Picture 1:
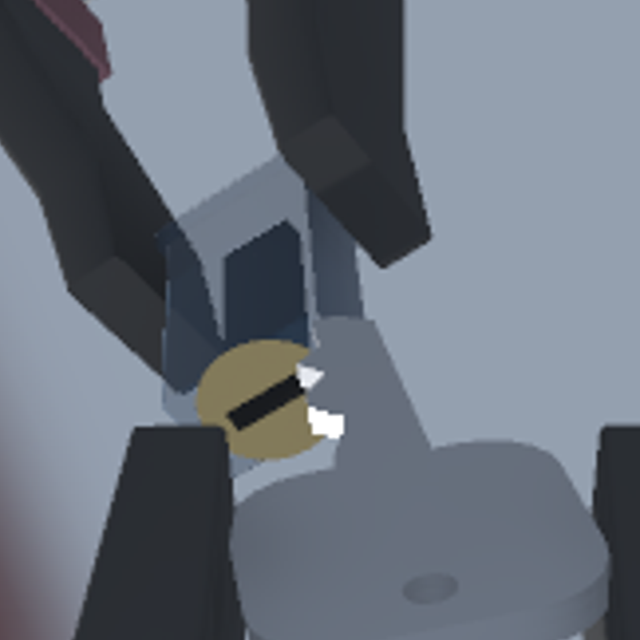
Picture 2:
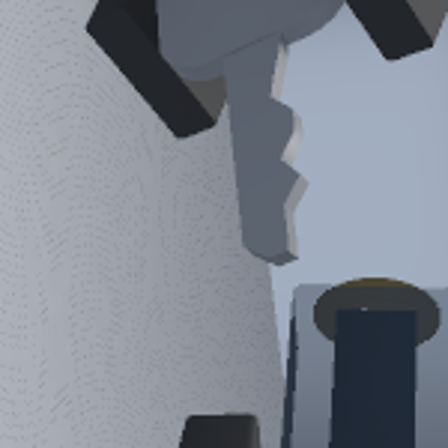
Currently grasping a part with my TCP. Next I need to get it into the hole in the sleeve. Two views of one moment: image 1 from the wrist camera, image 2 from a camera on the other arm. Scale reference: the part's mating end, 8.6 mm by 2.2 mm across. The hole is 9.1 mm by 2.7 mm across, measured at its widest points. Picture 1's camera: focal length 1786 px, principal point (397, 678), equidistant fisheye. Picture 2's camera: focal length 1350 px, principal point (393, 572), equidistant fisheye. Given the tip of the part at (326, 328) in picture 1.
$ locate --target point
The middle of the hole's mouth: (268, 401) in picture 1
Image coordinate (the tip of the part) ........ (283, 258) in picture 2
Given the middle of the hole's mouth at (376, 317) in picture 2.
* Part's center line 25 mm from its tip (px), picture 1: (368, 438)
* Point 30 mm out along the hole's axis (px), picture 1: (278, 593)
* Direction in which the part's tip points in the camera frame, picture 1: [-0.17, -0.54, 0.83]
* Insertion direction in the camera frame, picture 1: [-0.09, -0.68, 0.73]
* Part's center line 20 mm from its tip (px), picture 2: (266, 122)
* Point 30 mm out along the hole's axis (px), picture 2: (384, 129)
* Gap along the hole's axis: 3.7 mm
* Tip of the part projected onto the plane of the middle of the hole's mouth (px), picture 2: (281, 284)
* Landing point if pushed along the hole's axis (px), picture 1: (324, 308)

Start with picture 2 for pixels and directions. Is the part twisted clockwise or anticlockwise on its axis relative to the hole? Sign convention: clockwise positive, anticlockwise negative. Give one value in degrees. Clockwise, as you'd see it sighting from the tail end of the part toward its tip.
+26

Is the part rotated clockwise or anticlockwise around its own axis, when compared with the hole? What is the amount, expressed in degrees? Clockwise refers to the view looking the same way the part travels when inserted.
Clockwise, 26°

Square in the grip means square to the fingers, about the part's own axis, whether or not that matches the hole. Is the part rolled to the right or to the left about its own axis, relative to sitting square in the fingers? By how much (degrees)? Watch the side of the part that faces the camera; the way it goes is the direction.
Right, 7°

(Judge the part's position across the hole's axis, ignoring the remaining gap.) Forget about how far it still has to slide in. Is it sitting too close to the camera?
Yes

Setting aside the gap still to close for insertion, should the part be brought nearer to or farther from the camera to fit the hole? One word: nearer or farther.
farther

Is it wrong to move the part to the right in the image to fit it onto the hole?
No

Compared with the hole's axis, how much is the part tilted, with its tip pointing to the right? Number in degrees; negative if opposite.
+10

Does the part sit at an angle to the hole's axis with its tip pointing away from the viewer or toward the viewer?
Away

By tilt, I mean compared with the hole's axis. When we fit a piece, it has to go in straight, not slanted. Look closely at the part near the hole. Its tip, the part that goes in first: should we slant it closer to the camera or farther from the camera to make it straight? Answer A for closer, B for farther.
A

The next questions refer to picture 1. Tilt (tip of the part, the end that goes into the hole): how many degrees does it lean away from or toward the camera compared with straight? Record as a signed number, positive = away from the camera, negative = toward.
10°

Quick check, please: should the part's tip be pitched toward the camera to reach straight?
Yes

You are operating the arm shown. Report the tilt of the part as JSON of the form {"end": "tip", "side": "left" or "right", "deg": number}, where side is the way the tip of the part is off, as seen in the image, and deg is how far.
{"end": "tip", "side": "left", "deg": 6}

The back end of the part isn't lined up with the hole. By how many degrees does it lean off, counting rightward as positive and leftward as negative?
+6°

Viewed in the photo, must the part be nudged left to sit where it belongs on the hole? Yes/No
Yes

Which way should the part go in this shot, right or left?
It should go left.
